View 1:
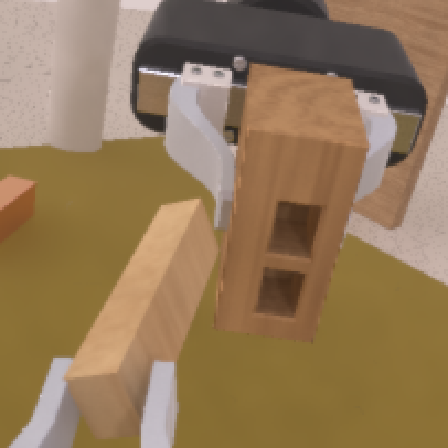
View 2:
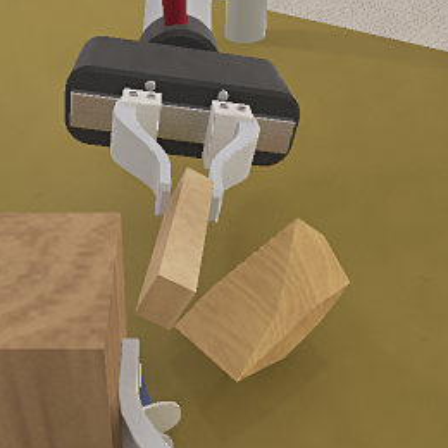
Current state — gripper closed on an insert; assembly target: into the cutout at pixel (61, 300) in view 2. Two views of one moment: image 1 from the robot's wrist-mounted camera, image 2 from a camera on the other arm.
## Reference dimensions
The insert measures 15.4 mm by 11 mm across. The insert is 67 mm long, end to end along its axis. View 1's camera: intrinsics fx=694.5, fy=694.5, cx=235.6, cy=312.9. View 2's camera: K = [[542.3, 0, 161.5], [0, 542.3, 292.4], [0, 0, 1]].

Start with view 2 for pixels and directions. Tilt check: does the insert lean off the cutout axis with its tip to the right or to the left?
left
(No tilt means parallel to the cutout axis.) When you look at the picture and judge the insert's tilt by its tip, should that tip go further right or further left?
The tip should go further right.
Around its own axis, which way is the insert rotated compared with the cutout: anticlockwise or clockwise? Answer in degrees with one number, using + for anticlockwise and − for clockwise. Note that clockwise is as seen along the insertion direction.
+26
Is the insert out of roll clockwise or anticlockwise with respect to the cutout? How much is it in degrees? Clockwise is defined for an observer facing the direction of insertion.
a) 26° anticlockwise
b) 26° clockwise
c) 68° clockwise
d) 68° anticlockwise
a
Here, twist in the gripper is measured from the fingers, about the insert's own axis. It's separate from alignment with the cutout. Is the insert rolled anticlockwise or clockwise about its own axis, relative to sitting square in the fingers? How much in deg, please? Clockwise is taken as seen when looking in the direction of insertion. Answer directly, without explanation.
18° anticlockwise
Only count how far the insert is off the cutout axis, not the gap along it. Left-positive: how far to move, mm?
27.0 mm
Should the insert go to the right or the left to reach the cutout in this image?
The left
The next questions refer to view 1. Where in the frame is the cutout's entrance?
(294,232)
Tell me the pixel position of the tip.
(190,228)
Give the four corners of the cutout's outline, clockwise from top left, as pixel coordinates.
(279,202), (322,209), (309,260), (268,253)
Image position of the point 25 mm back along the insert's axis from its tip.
(165,281)
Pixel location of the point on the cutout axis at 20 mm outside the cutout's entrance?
(297,275)
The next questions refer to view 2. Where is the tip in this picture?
(164,303)
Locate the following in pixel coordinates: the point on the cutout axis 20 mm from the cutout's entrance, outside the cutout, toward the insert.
(71,258)
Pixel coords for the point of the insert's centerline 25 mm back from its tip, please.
(176,253)
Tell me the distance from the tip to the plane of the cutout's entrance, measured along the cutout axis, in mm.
1.8
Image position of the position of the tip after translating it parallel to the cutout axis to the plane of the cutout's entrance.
(164,307)
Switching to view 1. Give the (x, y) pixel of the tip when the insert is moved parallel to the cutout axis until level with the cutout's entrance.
(191,224)
